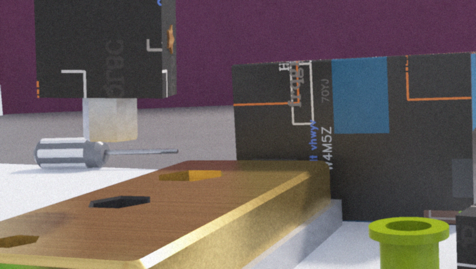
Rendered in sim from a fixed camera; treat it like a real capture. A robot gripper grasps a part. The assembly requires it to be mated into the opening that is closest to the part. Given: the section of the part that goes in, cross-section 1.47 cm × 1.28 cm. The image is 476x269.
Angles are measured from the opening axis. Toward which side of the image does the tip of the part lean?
Left
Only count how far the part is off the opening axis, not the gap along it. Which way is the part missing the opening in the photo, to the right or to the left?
It's missing it to the left.
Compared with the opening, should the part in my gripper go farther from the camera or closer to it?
It should go farther from the camera.
